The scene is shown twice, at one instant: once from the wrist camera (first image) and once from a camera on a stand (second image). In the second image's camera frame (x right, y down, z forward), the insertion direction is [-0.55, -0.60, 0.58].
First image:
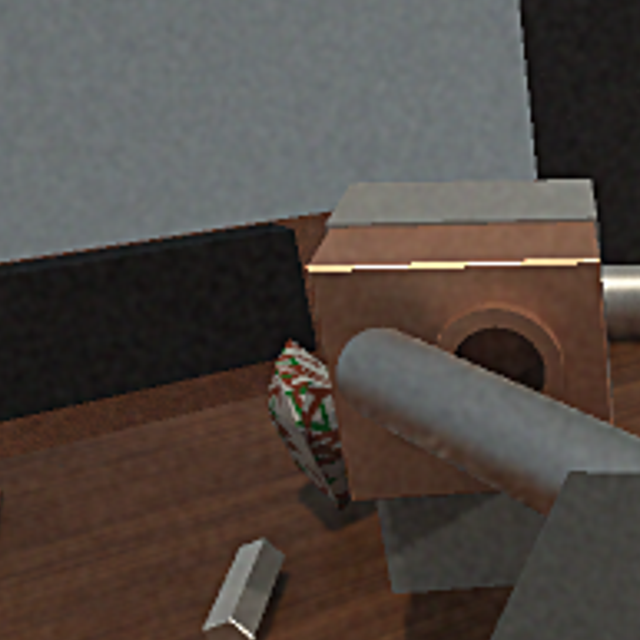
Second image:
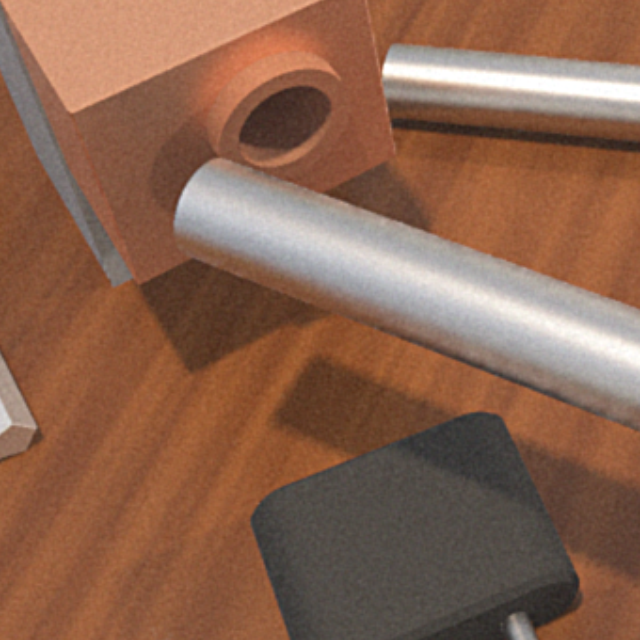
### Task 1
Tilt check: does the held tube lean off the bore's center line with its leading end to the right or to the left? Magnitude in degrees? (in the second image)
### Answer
30° left
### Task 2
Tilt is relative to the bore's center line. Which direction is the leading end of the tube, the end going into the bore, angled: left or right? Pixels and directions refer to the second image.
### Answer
left
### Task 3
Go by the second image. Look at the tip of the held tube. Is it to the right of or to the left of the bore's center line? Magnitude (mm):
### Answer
15 mm left
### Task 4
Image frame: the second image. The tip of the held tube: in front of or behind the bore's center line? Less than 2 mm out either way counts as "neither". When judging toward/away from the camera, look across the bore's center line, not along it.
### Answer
in front
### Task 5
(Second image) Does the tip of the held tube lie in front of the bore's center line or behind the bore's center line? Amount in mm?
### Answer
7 mm in front
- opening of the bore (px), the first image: [498, 372]
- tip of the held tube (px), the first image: [381, 373]
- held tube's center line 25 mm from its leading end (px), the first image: [461, 413]
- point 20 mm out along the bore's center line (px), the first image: [495, 413]
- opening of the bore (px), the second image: [286, 126]
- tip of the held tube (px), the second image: [206, 207]
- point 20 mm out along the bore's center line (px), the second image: [351, 216]
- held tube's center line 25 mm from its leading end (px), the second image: [364, 266]
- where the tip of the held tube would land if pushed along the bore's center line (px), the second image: [175, 159]
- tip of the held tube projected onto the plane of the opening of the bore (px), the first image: [388, 353]
